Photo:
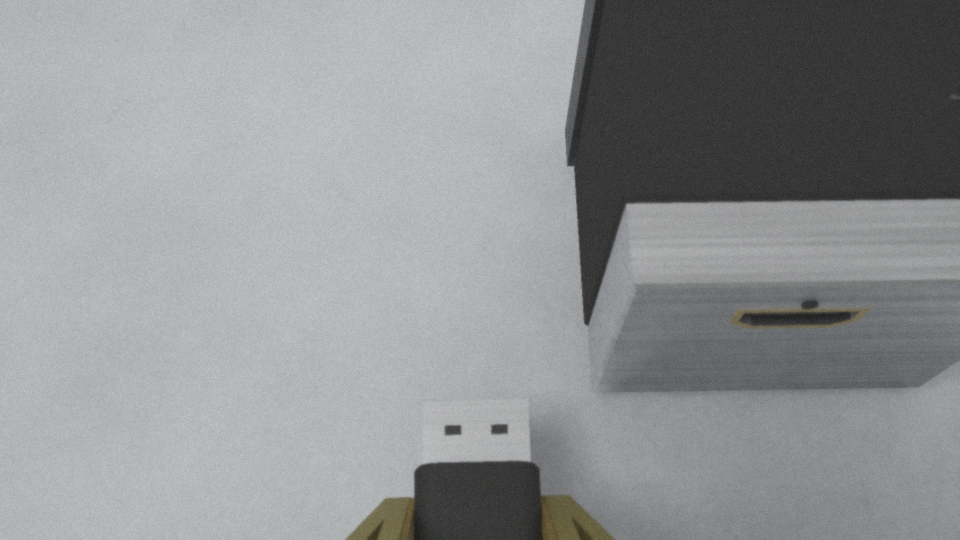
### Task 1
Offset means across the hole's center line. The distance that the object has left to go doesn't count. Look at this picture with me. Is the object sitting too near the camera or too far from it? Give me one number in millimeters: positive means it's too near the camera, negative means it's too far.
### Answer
-6.3 mm
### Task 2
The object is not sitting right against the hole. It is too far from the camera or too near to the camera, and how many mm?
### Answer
Too far from the camera, by 6.3 mm.
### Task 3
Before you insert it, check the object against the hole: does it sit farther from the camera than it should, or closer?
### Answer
Farther
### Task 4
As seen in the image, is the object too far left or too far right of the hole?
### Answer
Too far left
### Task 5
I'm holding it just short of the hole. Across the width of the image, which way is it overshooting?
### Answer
To the left.
